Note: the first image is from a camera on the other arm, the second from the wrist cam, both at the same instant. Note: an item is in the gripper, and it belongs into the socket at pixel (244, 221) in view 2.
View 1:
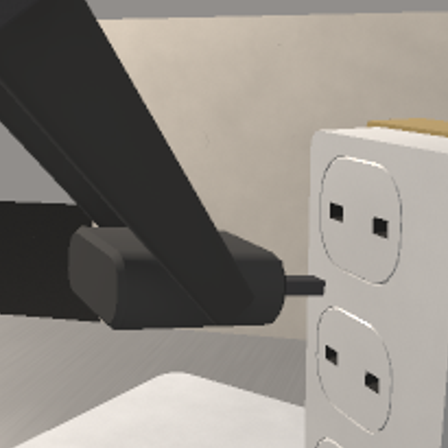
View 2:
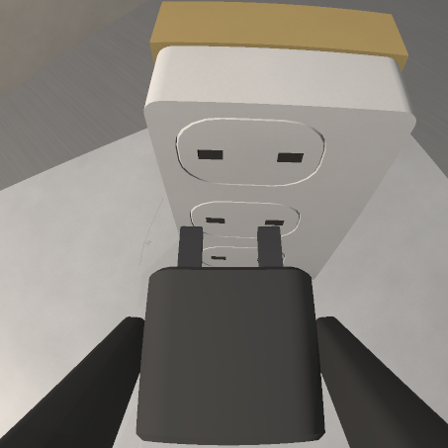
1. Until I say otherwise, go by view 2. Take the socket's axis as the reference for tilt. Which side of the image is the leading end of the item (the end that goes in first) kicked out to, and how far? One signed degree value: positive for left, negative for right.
3°
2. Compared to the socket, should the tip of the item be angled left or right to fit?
Right.
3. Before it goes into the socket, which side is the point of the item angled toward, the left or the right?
It's angled toward the left.
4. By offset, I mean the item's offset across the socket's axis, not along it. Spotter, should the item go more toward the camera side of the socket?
No
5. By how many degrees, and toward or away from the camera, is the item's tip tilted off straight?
8 degrees, away from the camera.
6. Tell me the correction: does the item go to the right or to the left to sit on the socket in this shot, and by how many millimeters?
To the right, 4.7 millimeters
